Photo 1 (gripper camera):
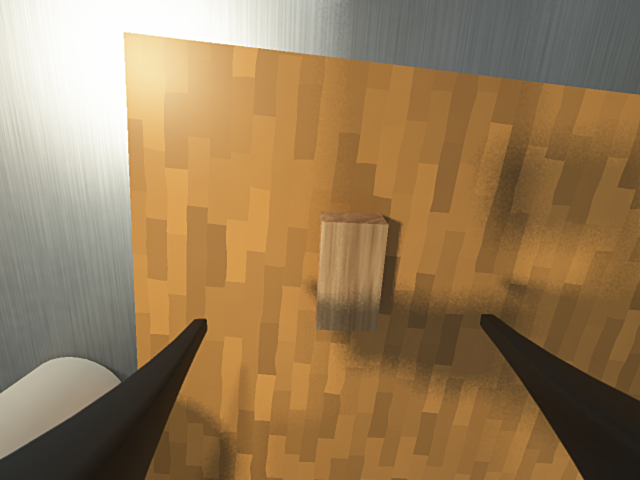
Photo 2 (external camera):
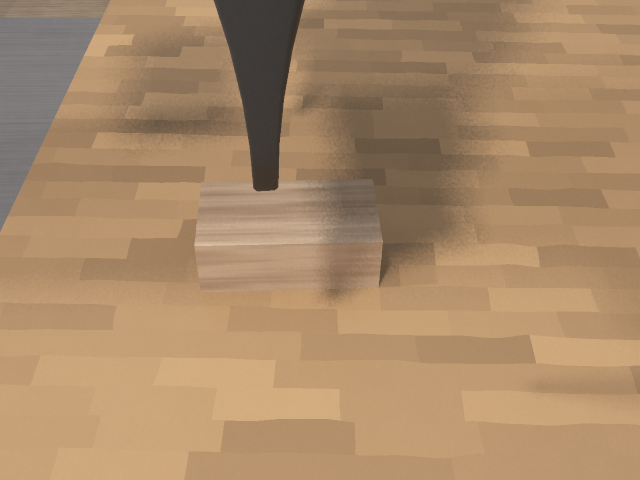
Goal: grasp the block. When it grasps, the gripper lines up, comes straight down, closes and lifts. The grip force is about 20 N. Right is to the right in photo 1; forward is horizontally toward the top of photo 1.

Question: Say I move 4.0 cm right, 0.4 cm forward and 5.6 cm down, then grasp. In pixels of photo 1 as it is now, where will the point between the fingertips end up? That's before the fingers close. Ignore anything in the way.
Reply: (422, 251)

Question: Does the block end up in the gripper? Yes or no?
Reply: No

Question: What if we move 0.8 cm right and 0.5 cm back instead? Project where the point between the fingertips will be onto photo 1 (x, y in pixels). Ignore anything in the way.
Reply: (369, 334)

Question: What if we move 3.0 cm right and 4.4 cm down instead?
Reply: (406, 269)

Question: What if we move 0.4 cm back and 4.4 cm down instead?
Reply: (336, 277)

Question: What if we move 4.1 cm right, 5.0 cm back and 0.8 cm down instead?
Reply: (447, 426)

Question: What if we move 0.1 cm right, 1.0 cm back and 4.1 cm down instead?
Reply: (337, 294)

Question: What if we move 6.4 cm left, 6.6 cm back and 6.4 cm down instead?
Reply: (211, 370)

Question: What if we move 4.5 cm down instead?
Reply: (336, 268)

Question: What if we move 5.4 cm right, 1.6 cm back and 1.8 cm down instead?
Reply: (479, 332)
